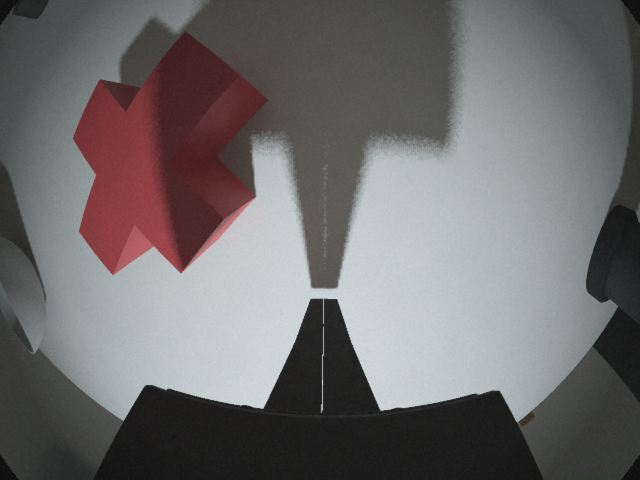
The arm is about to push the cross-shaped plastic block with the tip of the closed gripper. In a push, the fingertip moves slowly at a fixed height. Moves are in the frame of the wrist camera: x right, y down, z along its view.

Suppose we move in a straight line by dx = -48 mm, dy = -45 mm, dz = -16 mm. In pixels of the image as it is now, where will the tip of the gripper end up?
[211, 202]

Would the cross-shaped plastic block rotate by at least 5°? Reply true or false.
false
